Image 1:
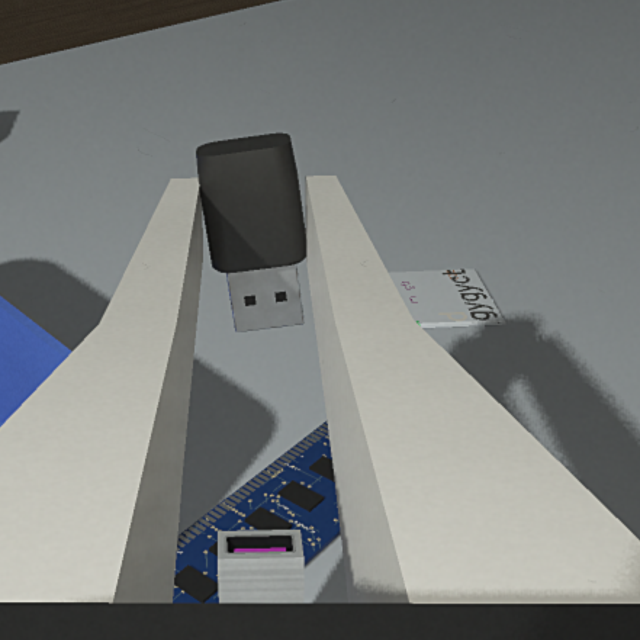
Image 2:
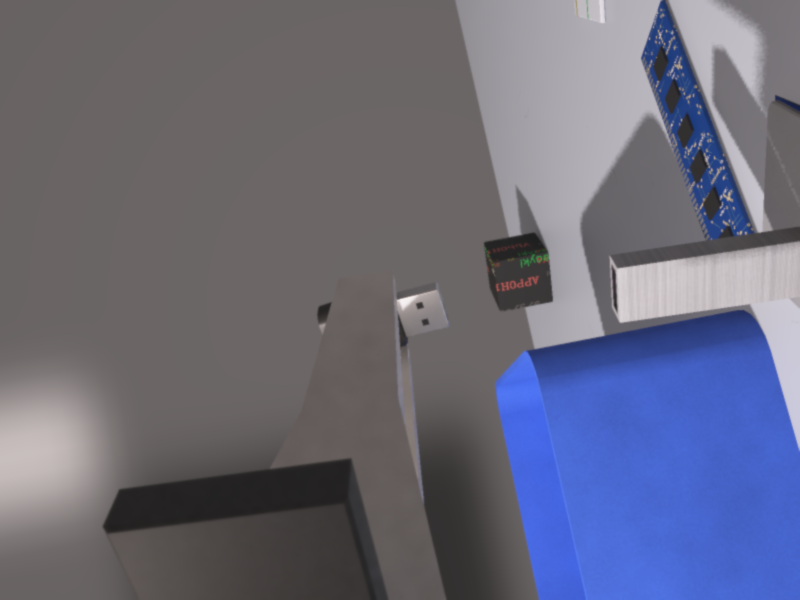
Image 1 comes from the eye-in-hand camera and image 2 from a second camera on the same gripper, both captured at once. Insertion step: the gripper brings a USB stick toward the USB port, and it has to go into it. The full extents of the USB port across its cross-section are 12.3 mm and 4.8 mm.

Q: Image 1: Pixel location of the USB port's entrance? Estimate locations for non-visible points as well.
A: (259, 544)
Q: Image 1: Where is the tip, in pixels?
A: (269, 323)
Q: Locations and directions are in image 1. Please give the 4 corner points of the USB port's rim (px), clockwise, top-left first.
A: (226, 536), (291, 535), (293, 551), (226, 552)
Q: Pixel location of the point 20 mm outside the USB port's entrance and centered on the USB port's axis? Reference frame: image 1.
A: (258, 450)
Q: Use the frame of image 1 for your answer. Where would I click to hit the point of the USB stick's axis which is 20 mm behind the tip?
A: (253, 215)
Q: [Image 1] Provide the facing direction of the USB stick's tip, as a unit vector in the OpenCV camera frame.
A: [0.15, 0.94, 0.30]
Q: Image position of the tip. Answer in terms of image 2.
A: (443, 304)
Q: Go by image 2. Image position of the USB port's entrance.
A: (614, 288)
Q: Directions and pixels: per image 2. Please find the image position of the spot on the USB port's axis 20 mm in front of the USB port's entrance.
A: (537, 300)
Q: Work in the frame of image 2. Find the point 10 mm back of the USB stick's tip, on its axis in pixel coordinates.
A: (407, 313)
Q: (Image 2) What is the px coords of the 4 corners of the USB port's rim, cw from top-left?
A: (611, 263), (615, 271), (617, 313), (613, 305)
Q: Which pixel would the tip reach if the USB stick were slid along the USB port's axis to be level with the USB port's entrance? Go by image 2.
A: (613, 279)
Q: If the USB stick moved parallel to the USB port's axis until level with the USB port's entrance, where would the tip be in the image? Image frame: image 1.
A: (272, 540)
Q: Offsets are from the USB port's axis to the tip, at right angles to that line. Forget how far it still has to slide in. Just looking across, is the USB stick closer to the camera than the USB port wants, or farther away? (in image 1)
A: farther away
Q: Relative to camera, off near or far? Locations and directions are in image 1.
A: Far
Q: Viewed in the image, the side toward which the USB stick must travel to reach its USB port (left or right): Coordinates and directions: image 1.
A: Left
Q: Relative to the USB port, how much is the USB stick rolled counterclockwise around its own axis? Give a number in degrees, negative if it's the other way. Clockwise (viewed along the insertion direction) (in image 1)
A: -2
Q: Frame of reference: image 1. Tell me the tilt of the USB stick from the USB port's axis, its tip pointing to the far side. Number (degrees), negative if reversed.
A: -1
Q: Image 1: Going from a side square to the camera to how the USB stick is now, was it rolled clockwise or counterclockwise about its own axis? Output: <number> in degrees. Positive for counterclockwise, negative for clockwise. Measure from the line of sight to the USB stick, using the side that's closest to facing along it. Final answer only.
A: -2
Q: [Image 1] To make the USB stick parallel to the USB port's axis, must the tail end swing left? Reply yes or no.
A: No
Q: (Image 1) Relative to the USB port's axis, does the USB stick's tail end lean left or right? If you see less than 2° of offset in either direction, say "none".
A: Left
